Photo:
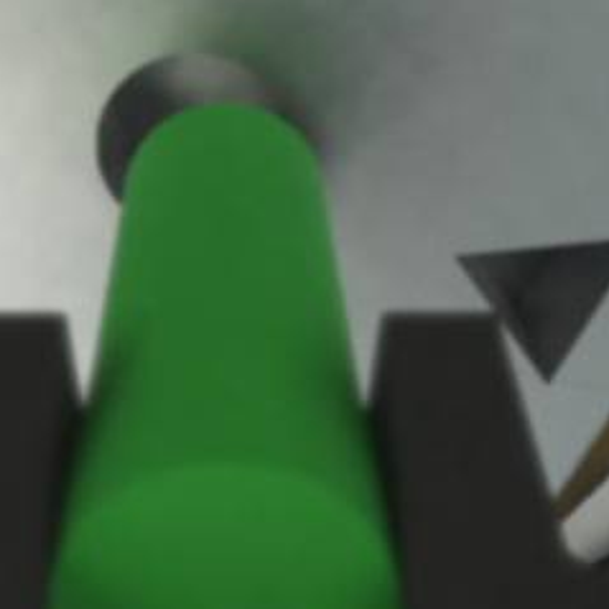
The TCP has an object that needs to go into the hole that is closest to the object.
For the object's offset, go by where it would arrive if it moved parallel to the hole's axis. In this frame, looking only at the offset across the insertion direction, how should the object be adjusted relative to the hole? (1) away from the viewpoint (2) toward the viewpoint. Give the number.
2

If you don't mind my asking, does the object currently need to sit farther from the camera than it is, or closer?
closer

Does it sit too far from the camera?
Yes.

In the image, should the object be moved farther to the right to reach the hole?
No
